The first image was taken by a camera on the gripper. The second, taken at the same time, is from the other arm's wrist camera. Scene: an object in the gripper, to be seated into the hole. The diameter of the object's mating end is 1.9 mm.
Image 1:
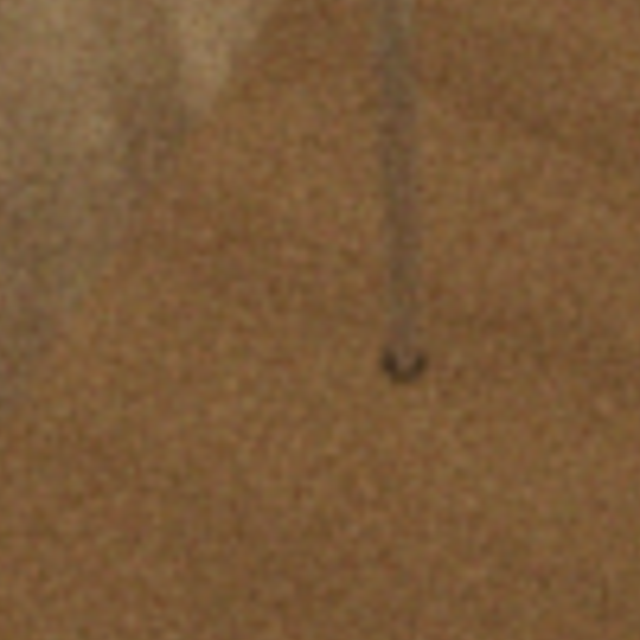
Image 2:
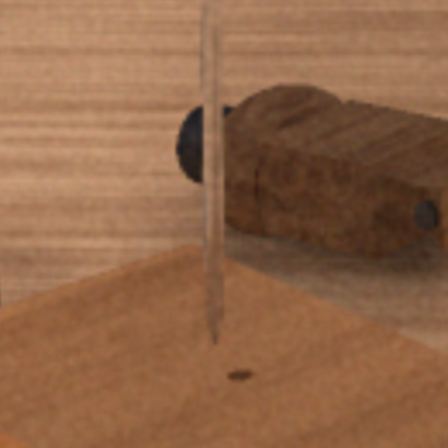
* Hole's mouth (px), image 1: (403, 360)
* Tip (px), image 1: (405, 375)
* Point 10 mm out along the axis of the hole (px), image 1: (404, 264)
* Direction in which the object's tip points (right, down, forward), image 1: [0.02, 0.72, 0.69]
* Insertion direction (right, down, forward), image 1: [0.00, 0.66, 0.75]
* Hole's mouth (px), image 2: (240, 375)
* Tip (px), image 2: (214, 344)
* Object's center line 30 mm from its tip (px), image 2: (212, 40)
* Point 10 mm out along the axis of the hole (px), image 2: (229, 277)
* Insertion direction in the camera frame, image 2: [0.08, 0.92, 0.38]
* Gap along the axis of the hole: 3.0 mm
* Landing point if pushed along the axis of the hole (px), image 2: (218, 372)
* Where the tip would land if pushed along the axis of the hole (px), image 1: (405, 402)
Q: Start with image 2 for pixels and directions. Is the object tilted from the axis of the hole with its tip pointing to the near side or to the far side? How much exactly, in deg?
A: Far side, 2 degrees
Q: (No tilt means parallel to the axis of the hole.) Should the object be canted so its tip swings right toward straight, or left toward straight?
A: Right
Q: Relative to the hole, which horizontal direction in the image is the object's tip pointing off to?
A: Left
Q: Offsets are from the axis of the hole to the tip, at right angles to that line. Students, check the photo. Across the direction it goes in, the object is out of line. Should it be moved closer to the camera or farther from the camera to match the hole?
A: Closer
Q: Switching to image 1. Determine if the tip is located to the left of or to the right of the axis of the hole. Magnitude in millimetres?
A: Right, 0.1 mm
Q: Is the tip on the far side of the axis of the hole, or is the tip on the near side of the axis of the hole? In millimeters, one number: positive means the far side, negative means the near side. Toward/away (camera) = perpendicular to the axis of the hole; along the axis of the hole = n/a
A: -2.3
